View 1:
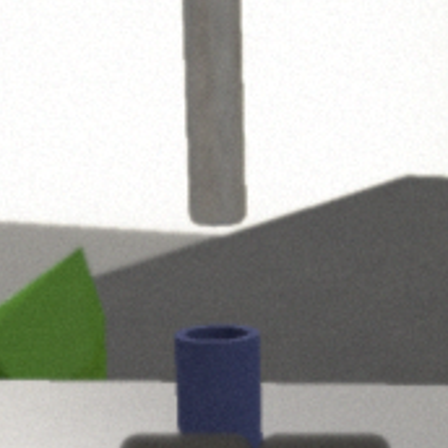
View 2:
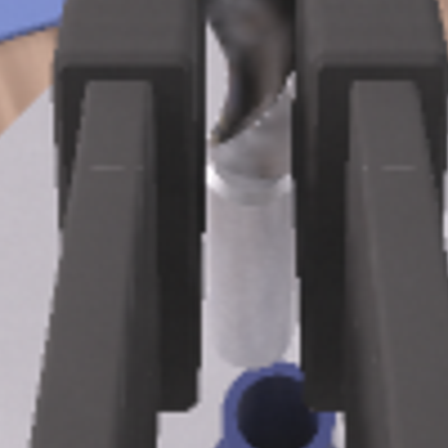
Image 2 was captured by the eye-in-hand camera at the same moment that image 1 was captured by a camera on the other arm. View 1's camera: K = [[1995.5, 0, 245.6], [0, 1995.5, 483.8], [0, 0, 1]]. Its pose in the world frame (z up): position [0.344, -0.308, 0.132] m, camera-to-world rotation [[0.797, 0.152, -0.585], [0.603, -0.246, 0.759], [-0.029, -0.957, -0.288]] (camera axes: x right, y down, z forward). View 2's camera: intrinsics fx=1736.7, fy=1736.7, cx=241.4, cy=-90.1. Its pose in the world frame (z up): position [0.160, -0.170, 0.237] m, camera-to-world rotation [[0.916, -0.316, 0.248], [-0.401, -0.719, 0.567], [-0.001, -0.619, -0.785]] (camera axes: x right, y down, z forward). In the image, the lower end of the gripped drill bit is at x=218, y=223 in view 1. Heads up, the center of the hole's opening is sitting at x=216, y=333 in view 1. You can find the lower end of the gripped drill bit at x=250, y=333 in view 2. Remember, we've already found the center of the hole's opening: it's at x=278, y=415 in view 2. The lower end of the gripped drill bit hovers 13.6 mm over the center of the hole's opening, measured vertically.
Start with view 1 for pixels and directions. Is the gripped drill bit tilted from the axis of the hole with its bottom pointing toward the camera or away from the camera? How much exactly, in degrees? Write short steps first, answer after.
If it were straight, the gripped drill bit would be seen about 81° from end-on
It's seen about 81° from end-on
Its tail end leans 81 - 81 = 0°
So: 0 degrees
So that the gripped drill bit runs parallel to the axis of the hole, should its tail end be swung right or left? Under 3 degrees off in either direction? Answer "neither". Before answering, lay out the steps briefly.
Bottom at x=218, y=223
20 mm back along its center line: x=213, y=63
If it were straight, that would be at x=212, y=63
The difference has a component of 0.5 px right
At about 8.04 px/mm, that's 0.5 / 8.04 = 0.1 mm
Its tail end leans asin(0.1 / 20) = 0° that way
So: neither
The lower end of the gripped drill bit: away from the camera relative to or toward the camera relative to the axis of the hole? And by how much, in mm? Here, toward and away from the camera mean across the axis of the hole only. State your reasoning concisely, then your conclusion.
View 1: bottom at x=218, y=223, hole at x=216, y=333
View 2: bottom at x=250, y=333, hole at x=278, y=415
Let g be the gap along the axis, d the offset away from view 1's camera, and s the offset to the right in view 1
s ≈ 0.6 mm
In view 1 it looks 14.0 mm out along the axis: 0.98 g + 0.21 d = 14.0
In view 2 it looks -2.8 mm across the axis (right is positive): -0.91 d + 0.42 s = -2.8
Solving: g = 13.6 mm, d = 3.4 mm
So: away, 3.4 mm
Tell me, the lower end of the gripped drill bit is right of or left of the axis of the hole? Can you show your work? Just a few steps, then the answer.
Bottom at x=218, y=223, hole at x=216, y=333
Gap along the axis ≈ 13.6 mm
Pushed straight in, it lands at x=221, y=327
Its miss has a component of 4.9 px right
Scale that way ≈ 7.79 px/mm
Offset = 4.9 / 7.79 = 0.6 mm
So: right
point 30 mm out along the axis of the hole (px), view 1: x=208, y=95
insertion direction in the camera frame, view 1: [0.03, 0.96, 0.29]
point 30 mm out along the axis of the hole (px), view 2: x=284, y=271
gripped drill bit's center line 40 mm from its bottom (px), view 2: x=251, y=93
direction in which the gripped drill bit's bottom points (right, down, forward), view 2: [0.00, 0.62, 0.78]
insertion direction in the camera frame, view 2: [0.00, 0.62, 0.79]
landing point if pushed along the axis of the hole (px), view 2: x=250, y=393
